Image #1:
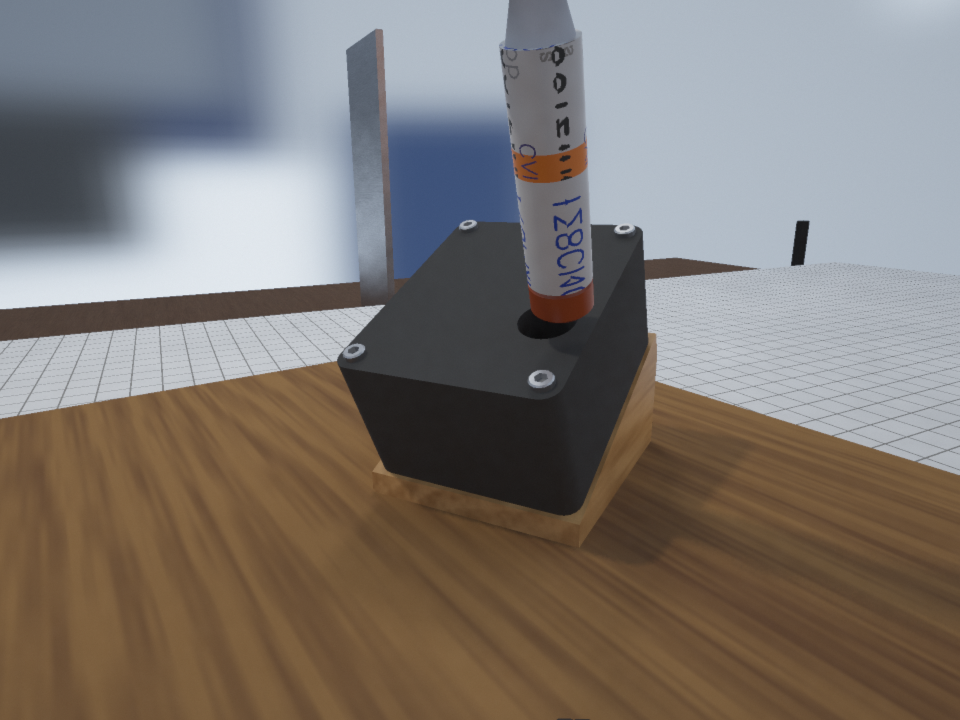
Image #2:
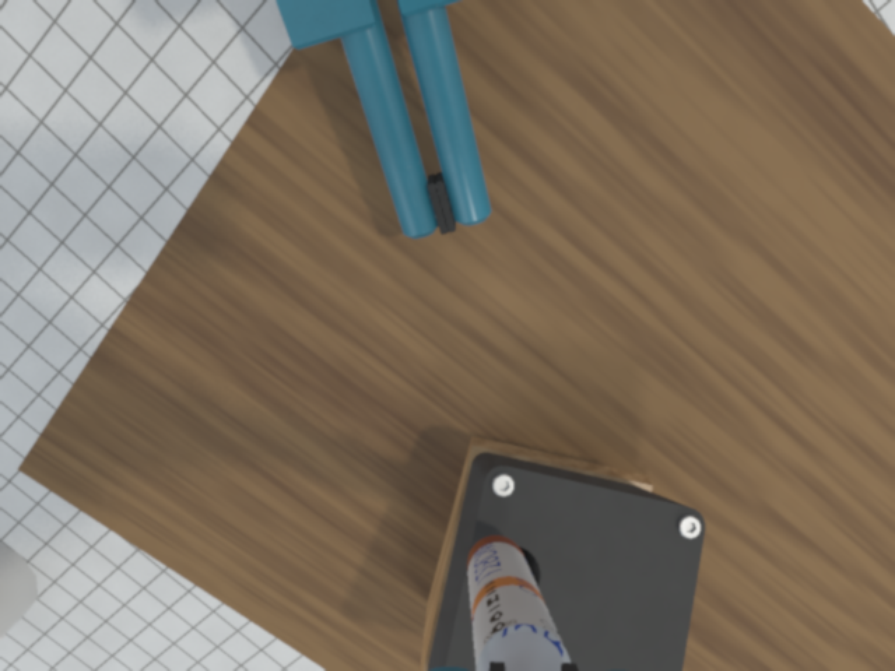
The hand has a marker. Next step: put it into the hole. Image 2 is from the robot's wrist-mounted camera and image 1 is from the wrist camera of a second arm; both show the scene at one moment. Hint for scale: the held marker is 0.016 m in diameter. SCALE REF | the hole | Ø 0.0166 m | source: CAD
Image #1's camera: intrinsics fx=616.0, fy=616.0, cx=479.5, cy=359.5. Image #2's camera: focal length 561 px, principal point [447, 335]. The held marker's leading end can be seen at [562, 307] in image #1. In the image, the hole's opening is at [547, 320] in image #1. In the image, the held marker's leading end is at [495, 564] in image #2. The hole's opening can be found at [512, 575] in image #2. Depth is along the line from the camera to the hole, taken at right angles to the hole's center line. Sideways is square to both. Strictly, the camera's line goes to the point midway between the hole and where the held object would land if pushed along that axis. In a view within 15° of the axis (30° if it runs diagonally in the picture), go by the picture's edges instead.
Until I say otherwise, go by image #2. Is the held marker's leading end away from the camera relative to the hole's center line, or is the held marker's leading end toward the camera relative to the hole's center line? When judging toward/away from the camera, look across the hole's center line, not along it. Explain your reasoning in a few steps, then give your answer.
Image #2: leading end at [495, 564], hole at [512, 575]
Image #1: leading end at [562, 307], hole at [547, 320]
Let g be the gap along the axis, d the offset away from image #2's camera, and s the offset to the right in image #2
s ≈ -2.8 mm
In image #2 it looks -4.6 mm out along the axis: 0.32 g + 0.95 d + 0.02 s = -4.6
In image #1 it looks 2.7 mm out along the axis: 0.82 g + 0.56 d - 0.13 s = 2.7
Solving: g = 7.9 mm, d = -7.5 mm
Final answer: toward
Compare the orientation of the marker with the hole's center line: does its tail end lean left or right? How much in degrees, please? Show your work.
Leading end at [495, 564]
50 mm back along its center line: [516, 641]
If it were straight, that would be at [531, 640]
The difference has a component of 14.0 px left
At about 5.32 px/mm, that's 14.0 / 5.32 = 2.6 mm
Its tail end leans asin(2.6 / 50) = 3° that way, so its leading end points right
Final answer: left, 3°
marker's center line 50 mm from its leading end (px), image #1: [545, 105]
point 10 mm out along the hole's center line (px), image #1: [541, 289]
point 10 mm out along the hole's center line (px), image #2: [518, 586]
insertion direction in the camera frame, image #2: [-0.05, 0.11, 0.99]
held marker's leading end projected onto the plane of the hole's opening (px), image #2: [492, 556]
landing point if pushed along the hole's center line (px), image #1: [566, 331]
